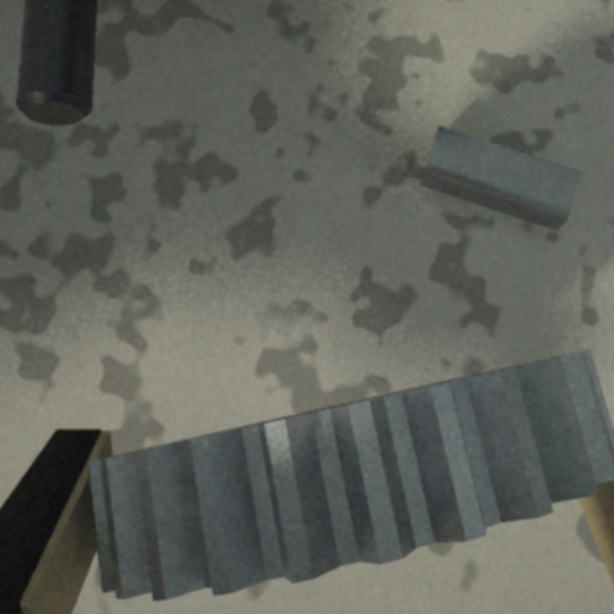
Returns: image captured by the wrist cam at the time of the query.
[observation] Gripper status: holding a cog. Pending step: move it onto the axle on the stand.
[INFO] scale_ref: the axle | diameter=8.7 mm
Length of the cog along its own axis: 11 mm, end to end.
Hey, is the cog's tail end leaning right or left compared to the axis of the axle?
right
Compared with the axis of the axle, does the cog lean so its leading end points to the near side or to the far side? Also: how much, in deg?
near side, 3°
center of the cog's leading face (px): [343, 404]
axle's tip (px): [54, 114]
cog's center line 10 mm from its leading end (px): [363, 501]
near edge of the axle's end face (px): [49, 102]
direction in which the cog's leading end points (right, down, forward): [-0.21, -0.93, 0.29]
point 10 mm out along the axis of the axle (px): [49, 193]
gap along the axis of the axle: 35.1 mm
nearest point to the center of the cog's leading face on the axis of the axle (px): [33, 424]
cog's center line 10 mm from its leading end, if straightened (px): [350, 503]
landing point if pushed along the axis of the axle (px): [322, 112]
